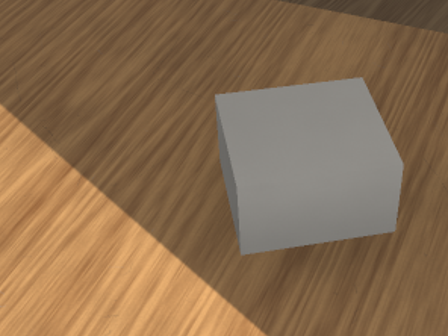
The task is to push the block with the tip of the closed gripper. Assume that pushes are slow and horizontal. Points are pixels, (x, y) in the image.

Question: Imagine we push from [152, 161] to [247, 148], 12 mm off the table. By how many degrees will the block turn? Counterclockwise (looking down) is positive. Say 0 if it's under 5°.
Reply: -20
